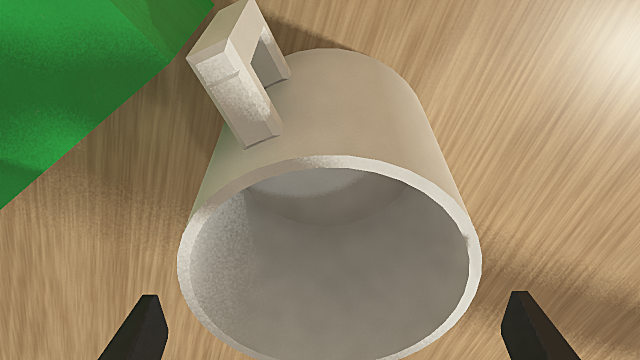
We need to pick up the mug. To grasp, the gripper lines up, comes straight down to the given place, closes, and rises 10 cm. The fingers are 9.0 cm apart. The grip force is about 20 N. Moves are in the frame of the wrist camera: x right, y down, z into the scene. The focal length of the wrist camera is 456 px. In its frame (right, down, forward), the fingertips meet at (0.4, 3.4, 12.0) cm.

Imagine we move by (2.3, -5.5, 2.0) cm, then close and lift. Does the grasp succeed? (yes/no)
no
